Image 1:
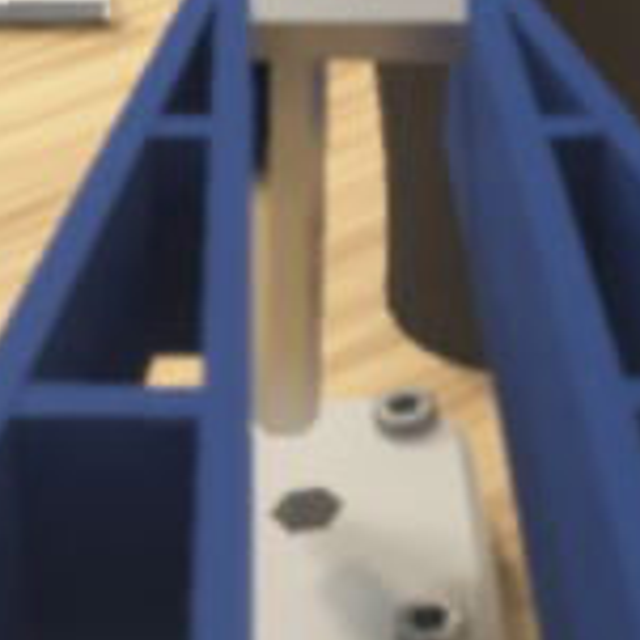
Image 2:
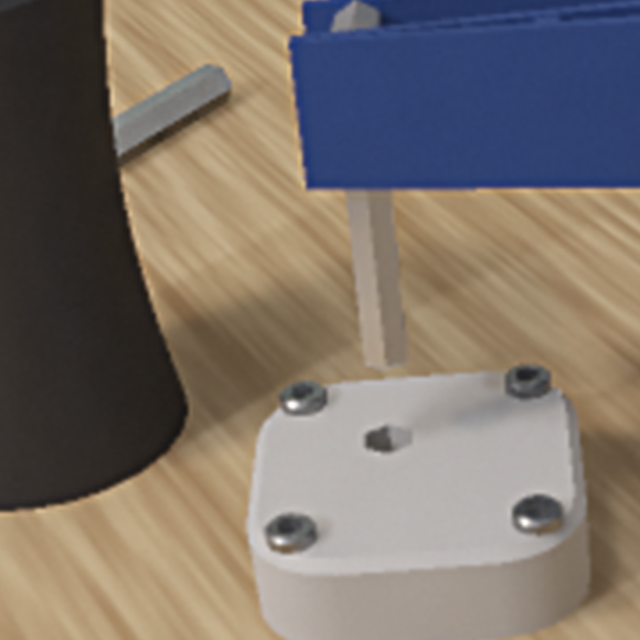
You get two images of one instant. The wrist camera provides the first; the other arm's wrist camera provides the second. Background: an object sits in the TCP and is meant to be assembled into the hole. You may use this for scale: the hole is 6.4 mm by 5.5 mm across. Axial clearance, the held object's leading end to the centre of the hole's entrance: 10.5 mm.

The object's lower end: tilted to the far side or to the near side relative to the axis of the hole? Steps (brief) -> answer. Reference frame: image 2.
If it were straight, the object would be seen about 59° from end-on
It's seen about 69° from end-on
Its top leans 69 - 59 = 10° to the far side, so its lower end points to the near side
Answer: Near side
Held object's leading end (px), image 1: x=285, y=420
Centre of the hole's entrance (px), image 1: x=306, y=509
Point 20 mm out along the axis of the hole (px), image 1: x=266, y=317
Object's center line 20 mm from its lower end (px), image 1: x=288, y=206
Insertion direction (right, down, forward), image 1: [0.18, 0.90, 0.39]
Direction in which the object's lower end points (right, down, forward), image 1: [0.00, 0.92, 0.40]
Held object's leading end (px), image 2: x=386, y=361
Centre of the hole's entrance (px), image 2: x=388, y=438
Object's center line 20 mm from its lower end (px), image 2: x=368, y=188
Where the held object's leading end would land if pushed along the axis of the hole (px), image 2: x=396, y=438
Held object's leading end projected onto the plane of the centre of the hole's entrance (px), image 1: x=305, y=517
